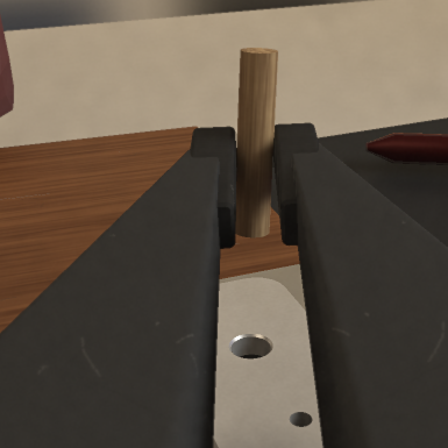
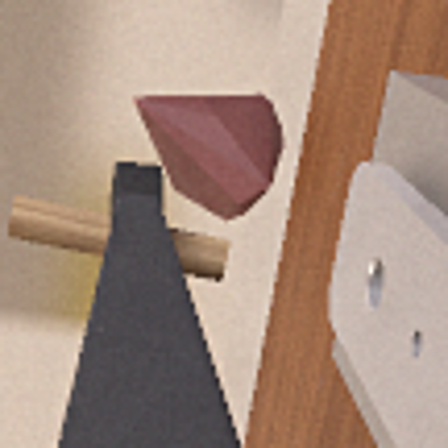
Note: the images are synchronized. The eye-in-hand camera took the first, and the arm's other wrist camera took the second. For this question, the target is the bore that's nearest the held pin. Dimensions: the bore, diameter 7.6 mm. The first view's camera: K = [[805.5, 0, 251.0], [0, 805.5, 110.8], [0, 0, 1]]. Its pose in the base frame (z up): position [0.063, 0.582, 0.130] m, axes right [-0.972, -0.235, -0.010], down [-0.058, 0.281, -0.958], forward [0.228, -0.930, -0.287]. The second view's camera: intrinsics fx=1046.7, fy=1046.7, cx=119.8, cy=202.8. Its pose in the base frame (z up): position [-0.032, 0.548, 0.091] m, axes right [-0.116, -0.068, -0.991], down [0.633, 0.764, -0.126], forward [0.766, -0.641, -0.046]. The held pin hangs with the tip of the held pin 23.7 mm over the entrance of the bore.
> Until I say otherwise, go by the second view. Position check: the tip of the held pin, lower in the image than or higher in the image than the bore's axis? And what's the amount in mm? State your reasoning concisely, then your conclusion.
Leading end at [224, 261], bore at [374, 284]
Gap along the axis ≈ 23.7 mm
Pushed straight in, it lands at [374, 279]
Its miss has a component of 4.4 px toward the top of the picture
Scale that way ≈ 6.44 px/mm
Offset = 4.4 / 6.44 = 0.7 mm
=> 0.7 mm higher
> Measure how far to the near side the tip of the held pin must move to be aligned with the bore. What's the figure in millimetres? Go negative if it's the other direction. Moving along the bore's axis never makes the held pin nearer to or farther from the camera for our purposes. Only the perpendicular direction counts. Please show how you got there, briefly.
The second view: leading end at [224, 261], bore at [374, 284]
The first view: leading end at [251, 231], bore at [250, 345]
Let g be the gap along the axis, d the offset away from the second view's camera, and s the offset downward in the second view
s ≈ -0.7 mm
In the second view it looks 22.8 mm out along the axis: 0.96 g + 0.29 d = 22.8
In the first view it looks 0.3 mm across the axis (right is positive): -0.62 d - 0.78 s = 0.3
Solving: g = 23.6 mm, d = 0.4 mm
=> 0.4
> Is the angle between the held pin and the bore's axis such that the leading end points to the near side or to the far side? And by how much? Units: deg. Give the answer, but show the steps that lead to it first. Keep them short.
If it were straight, the held pin would be seen about 81° from end-on
It's seen about 83° from end-on
Its back end leans 83 - 81 = 2° to the far side, so its leading end points to the near side
=> 2° to the near side
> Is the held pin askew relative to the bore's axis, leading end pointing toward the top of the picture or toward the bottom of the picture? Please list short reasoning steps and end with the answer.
Leading end at [224, 261]
30 mm back along its center line: [34, 220]
If it were straight, that would be at [31, 236]
The difference has a component of 16.7 px toward the top of the picture
At about 6.51 px/mm, that's 16.7 / 6.51 = 2.6 mm
Its back end leans asin(2.6 / 30) = 5° that way, so its leading end points toward the bottom of the picture
=> Down
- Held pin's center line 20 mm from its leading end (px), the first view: [256, 125]
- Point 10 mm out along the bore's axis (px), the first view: [250, 299]
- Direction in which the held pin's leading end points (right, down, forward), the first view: [-0.04, 0.98, 0.22]
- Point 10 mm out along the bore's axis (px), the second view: [311, 276]
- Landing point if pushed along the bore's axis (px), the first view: [252, 343]
